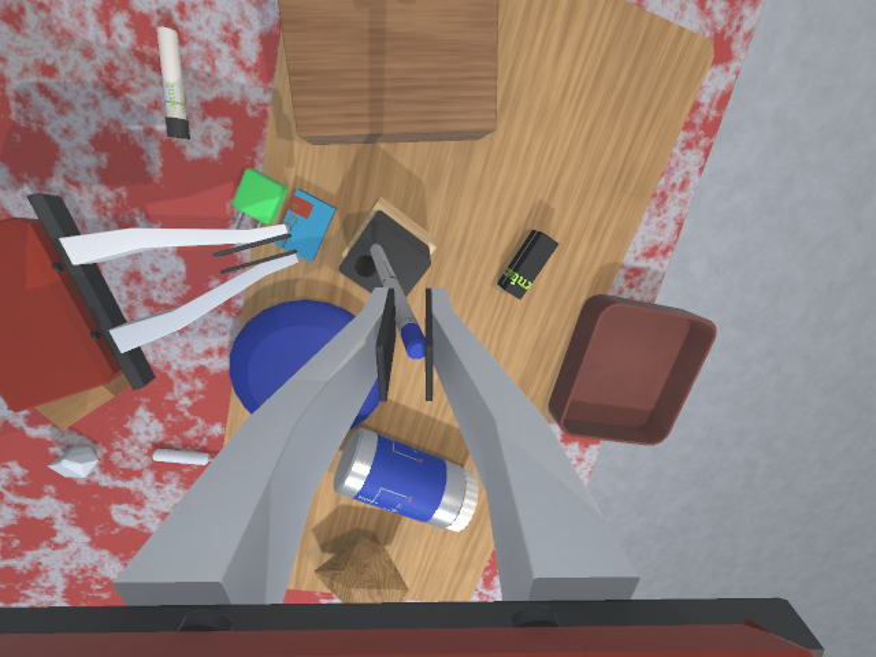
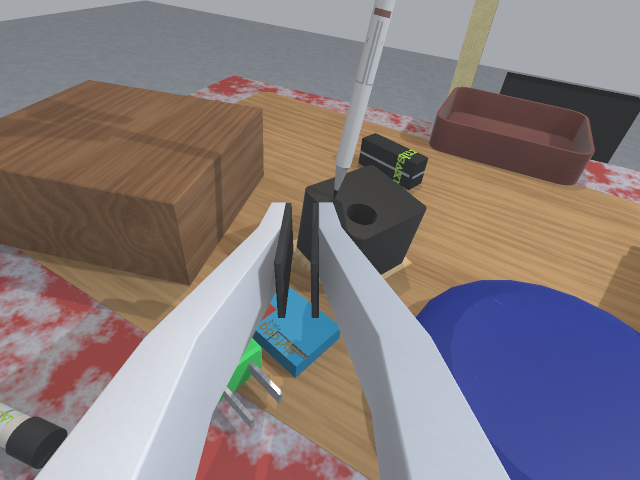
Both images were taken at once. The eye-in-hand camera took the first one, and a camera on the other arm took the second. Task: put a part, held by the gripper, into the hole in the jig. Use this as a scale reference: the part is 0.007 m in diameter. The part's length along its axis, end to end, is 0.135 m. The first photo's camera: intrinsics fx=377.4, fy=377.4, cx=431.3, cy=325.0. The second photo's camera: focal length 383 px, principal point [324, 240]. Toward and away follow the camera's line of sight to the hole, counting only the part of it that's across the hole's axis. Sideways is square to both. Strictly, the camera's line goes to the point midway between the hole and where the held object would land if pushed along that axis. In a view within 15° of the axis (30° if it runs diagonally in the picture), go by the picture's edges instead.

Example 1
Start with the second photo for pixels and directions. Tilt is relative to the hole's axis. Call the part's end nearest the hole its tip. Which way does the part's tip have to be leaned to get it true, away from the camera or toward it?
Away
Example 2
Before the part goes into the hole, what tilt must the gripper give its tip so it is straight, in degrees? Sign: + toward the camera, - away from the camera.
-12°
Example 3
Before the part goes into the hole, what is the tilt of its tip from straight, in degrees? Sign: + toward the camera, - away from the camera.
+12°
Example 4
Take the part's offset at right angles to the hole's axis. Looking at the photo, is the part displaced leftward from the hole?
Yes
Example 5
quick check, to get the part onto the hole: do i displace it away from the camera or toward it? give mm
toward the camera, 6.5 mm
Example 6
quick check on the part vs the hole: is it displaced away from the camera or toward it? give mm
away from the camera, 6.5 mm
